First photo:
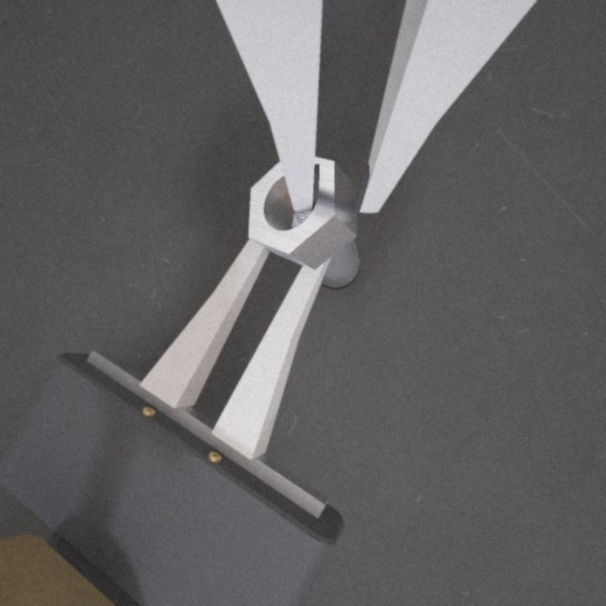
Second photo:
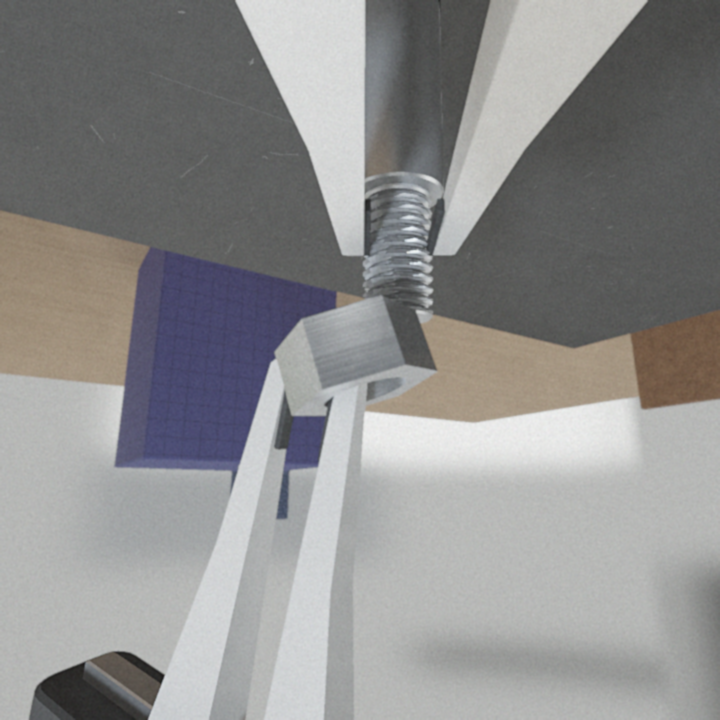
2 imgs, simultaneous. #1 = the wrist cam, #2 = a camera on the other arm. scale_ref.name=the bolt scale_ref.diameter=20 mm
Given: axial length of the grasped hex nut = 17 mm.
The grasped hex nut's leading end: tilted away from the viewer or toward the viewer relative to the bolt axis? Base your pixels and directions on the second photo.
away
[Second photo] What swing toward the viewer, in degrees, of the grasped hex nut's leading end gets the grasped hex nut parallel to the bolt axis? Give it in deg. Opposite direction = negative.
8
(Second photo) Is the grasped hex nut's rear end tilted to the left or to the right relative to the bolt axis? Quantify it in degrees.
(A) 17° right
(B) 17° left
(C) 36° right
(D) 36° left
A
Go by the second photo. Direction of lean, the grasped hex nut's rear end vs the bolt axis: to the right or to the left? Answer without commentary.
right
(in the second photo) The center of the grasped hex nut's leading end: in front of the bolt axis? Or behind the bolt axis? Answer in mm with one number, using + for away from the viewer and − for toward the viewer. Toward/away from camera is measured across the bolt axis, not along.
-15.0
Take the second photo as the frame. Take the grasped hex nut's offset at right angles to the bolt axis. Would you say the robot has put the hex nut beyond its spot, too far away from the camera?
No
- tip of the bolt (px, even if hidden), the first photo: (304, 182)
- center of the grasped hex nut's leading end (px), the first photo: (315, 221)
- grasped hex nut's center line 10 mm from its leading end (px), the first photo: (300, 209)
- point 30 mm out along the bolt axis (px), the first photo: (286, 133)
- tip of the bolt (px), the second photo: (398, 319)
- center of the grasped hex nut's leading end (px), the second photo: (345, 329)
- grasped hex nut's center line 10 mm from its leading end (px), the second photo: (357, 366)
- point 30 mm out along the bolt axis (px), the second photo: (399, 426)
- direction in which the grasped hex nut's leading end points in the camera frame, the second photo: [-0.29, -0.92, 0.27]
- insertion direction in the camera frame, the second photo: [0.00, -0.99, 0.13]
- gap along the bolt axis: 5.9 mm
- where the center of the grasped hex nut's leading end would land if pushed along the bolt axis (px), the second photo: (345, 306)
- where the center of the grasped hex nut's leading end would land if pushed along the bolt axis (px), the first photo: (317, 228)
